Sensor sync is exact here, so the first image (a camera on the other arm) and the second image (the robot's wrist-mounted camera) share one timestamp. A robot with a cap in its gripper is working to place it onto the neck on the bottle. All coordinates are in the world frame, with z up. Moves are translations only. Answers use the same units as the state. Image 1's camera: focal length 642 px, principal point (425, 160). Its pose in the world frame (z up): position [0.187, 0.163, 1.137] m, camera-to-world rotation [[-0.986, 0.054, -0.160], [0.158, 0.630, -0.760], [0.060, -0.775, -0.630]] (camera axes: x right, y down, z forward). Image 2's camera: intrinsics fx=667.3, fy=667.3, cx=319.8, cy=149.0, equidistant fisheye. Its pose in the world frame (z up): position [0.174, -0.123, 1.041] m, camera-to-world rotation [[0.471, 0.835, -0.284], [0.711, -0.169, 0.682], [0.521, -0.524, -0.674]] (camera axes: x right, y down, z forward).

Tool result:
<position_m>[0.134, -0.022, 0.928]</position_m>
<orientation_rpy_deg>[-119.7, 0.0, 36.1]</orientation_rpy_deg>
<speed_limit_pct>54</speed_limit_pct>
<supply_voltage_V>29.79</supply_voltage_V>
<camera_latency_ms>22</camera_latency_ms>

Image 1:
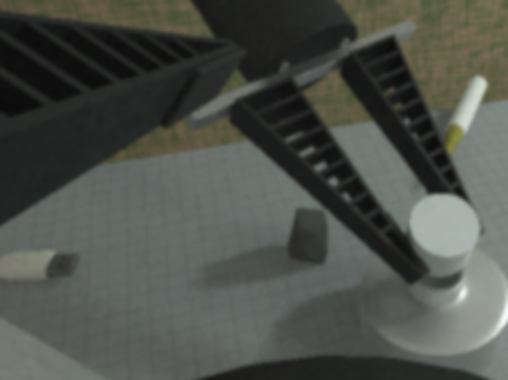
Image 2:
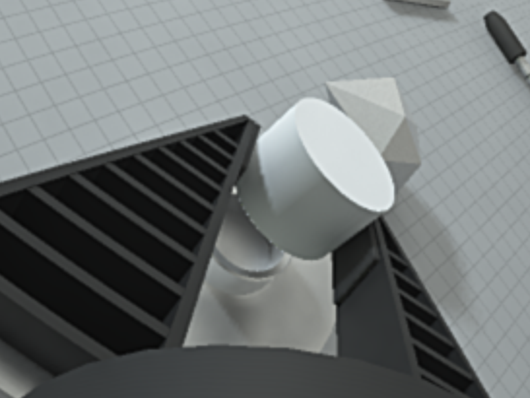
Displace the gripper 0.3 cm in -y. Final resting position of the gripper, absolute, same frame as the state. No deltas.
[0.134, -0.025, 0.928]

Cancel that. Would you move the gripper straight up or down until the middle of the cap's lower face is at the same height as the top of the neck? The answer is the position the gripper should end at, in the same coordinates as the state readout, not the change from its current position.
[0.134, -0.022, 0.911]

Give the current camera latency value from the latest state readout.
22 ms
